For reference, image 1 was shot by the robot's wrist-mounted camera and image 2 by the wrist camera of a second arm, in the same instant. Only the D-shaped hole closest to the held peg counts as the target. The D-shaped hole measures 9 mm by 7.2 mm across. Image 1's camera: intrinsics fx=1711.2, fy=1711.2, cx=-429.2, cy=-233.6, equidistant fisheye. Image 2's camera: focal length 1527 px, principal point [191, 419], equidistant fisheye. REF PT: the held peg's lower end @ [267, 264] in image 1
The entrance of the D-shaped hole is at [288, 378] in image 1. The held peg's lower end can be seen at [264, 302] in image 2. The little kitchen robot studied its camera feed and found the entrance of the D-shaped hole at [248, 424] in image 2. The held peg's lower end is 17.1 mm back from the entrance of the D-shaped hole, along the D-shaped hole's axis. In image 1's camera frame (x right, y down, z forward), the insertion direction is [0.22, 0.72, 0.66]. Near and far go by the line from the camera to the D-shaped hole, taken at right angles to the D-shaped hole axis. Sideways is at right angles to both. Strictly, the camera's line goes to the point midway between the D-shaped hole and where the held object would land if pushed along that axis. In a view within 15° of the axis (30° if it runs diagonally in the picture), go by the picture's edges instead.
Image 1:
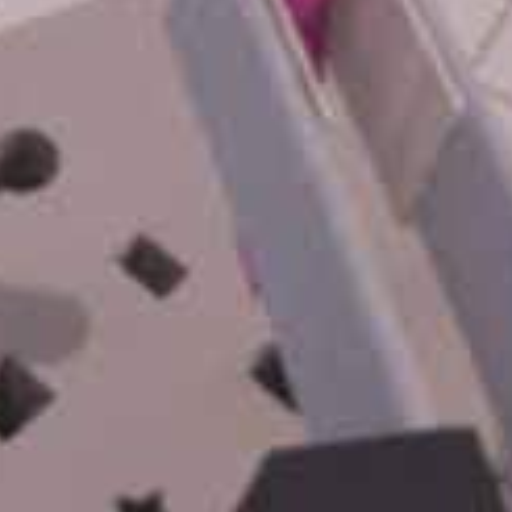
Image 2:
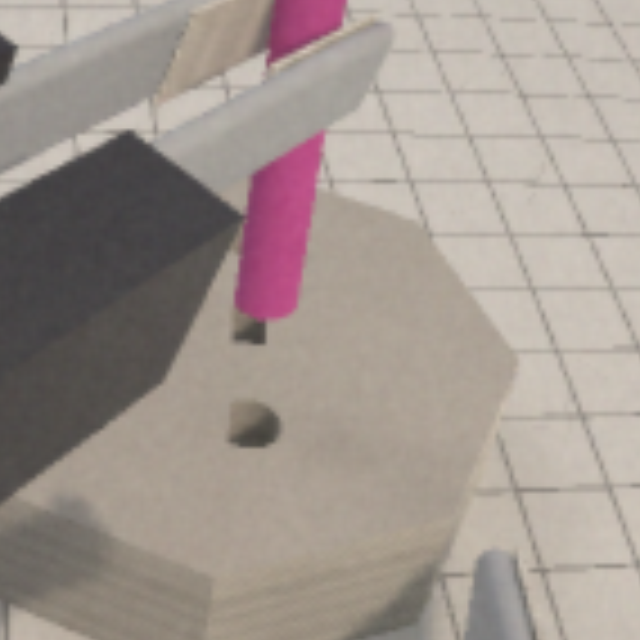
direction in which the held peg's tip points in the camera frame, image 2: [-0.09, 0.77, 0.63]
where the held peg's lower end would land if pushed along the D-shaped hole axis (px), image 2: [250, 394]
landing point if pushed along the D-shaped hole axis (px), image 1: [249, 344]
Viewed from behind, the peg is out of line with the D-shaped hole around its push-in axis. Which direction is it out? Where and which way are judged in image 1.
Clockwise
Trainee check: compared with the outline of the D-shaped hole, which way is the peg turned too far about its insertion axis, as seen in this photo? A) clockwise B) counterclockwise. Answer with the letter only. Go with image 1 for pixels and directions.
A
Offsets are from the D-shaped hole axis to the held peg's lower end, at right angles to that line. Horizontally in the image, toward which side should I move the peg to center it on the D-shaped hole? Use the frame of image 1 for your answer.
The right.
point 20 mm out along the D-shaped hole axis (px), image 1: [314, 284]
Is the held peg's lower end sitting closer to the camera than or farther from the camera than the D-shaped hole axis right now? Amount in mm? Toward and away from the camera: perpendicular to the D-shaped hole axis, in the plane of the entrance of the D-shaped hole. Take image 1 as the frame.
2.8 mm farther
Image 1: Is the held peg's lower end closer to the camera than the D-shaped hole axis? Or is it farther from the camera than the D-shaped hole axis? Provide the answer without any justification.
farther
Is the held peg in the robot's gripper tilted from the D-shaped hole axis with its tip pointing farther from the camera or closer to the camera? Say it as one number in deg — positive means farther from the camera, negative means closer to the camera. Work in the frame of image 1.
-4
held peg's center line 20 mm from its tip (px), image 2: [283, 170]
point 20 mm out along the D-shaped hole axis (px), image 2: [265, 314]
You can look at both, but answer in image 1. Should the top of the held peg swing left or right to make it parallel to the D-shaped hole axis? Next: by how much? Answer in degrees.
6 degrees right
